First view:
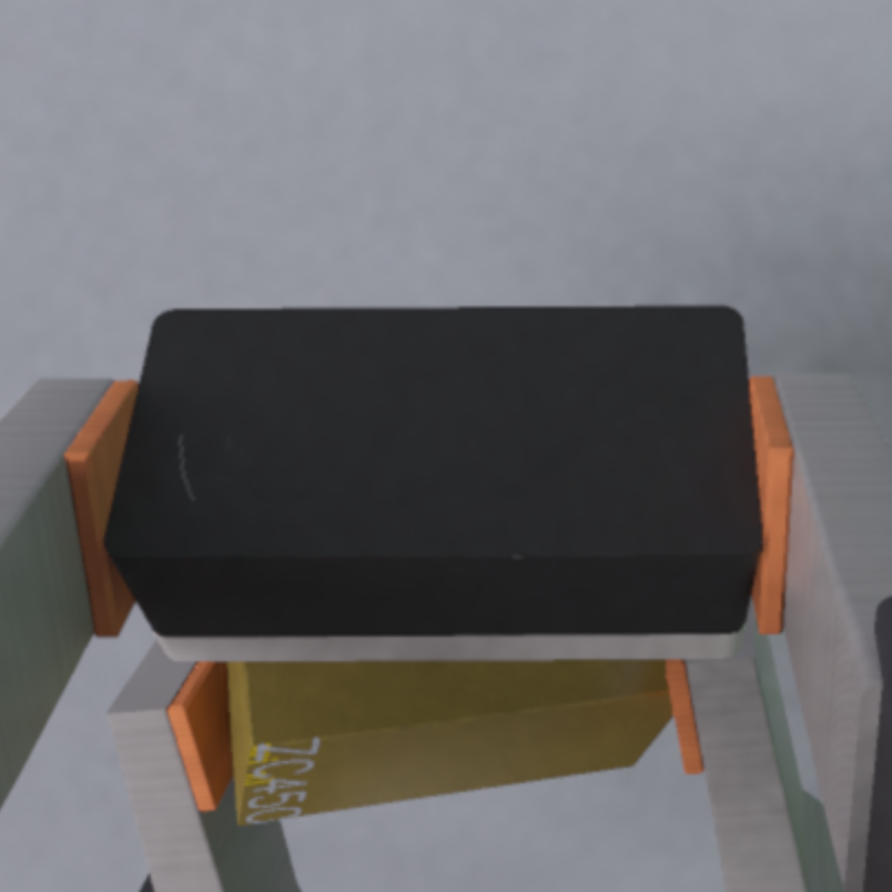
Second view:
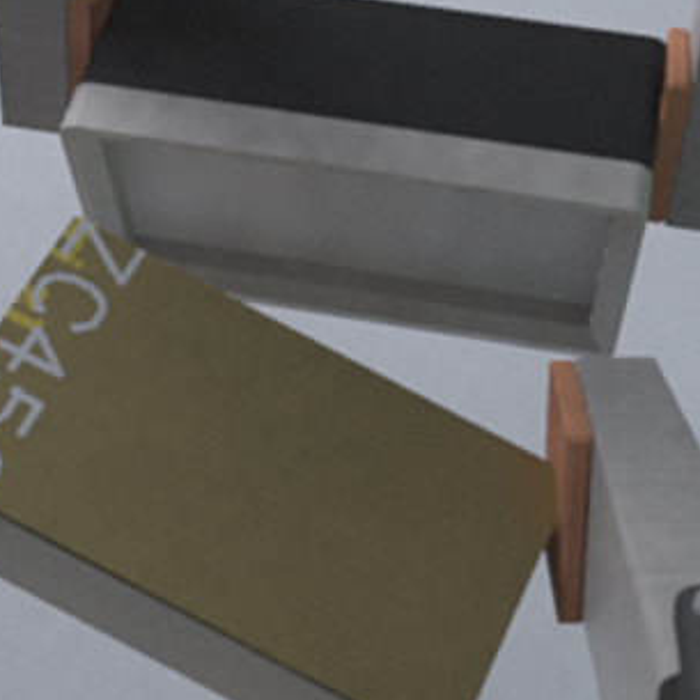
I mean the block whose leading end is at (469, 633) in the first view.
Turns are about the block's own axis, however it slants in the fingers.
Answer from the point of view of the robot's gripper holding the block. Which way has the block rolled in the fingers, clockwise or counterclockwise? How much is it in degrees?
clockwise, 12 degrees

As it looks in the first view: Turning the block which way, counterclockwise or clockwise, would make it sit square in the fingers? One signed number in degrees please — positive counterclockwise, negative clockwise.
-12
